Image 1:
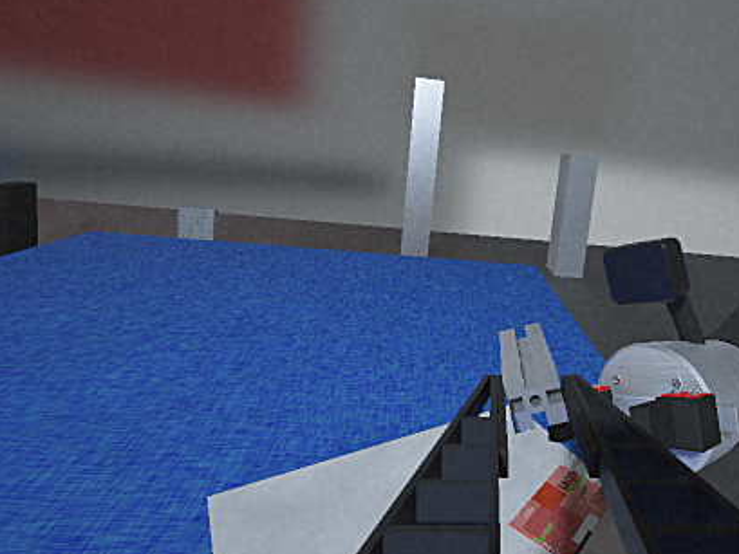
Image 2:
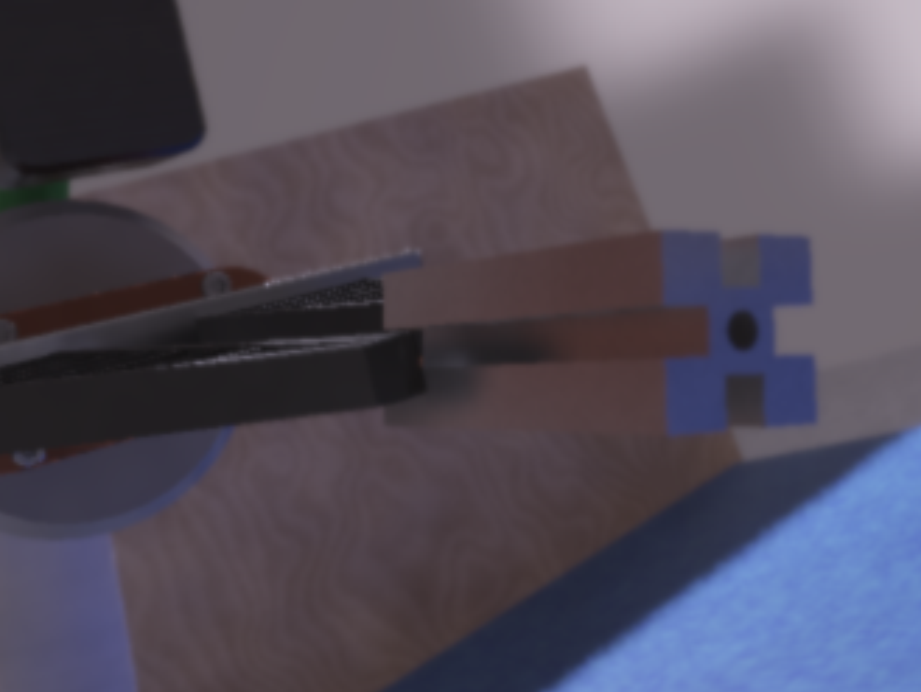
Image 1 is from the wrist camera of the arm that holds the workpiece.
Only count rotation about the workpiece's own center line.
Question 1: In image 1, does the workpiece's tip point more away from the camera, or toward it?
Away
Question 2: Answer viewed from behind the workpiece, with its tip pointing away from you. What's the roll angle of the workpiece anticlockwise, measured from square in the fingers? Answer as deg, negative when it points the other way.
13
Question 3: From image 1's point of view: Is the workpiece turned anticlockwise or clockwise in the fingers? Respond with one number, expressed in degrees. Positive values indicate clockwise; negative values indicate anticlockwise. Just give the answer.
-13
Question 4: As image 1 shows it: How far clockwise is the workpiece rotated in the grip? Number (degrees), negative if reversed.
-13
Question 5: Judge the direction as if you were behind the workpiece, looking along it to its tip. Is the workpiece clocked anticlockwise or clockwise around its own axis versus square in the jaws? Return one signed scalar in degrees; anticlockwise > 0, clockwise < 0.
13
